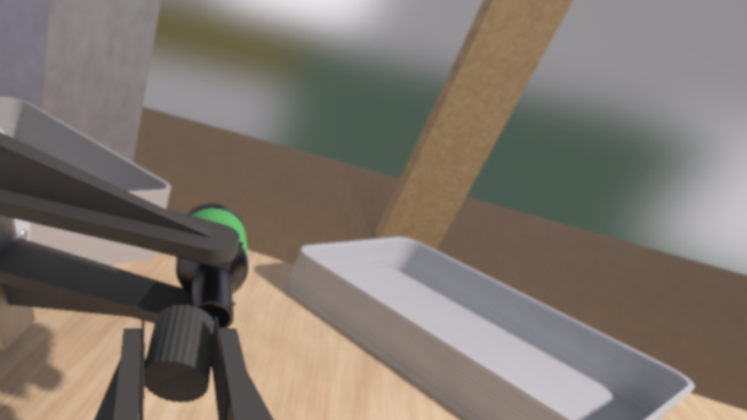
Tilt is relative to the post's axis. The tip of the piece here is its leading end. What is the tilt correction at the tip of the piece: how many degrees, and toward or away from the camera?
5° away from the camera

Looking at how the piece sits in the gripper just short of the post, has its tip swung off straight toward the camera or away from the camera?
Its tip has swung 5° toward the camera.

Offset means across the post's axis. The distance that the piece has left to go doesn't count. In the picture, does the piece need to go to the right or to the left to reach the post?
It needs to go to the right.

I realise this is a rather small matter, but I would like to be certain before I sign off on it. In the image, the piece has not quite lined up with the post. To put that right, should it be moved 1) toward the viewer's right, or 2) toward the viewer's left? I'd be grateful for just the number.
1

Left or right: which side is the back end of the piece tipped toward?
Left
